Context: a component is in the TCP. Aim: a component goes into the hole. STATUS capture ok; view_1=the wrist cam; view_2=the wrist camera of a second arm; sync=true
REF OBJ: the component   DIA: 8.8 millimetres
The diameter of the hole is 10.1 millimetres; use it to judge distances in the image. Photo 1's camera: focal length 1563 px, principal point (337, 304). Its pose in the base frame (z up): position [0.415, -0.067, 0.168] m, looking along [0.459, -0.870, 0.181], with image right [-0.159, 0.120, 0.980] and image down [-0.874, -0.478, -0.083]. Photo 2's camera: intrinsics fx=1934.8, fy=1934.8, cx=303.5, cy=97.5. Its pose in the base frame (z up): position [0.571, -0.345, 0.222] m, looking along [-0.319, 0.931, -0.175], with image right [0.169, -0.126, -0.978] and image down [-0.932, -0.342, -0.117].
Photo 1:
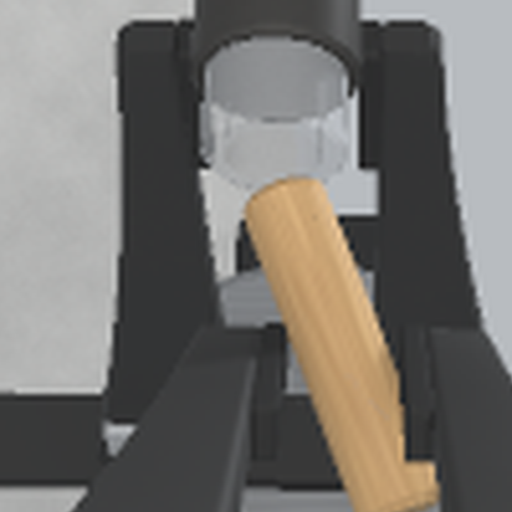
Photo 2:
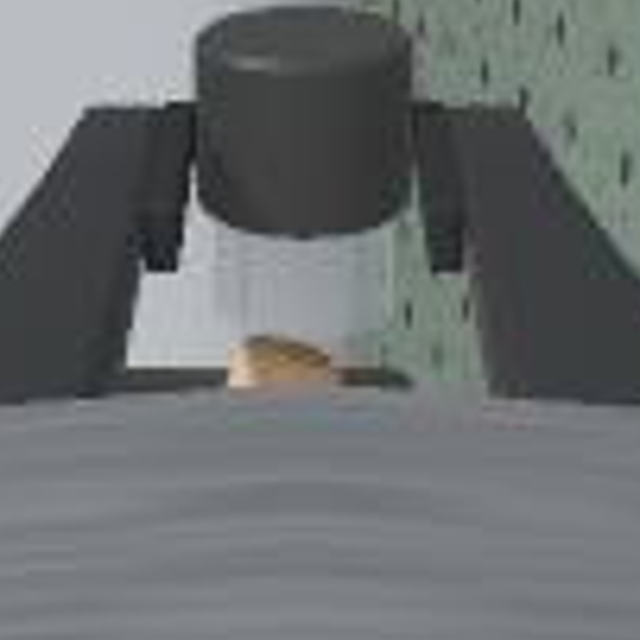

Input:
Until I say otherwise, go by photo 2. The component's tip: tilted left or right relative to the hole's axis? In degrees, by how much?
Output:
right, 21 deg

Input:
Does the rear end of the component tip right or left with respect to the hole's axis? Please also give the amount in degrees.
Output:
left, 21 deg

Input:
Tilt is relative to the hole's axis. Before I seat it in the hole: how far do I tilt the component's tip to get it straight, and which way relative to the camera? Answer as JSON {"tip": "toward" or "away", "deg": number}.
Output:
{"tip": "toward", "deg": 10}

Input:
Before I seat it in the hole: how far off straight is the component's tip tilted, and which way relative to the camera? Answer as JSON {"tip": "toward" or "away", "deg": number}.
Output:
{"tip": "away", "deg": 10}

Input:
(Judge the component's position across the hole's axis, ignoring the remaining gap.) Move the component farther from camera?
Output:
Yes

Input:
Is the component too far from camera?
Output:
No
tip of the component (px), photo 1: (280, 192)
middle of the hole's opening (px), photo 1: (273, 156)
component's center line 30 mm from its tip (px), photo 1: (384, 464)
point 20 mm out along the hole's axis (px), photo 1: (267, 334)
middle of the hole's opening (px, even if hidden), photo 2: (303, 306)
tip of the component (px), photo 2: (295, 349)
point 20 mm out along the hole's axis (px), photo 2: (303, 516)
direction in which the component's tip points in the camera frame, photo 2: [0.36, -0.93, -0.13]
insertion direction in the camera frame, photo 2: [0.00, -0.95, -0.30]
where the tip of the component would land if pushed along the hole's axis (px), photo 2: (295, 314)
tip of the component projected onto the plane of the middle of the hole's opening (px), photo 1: (280, 165)
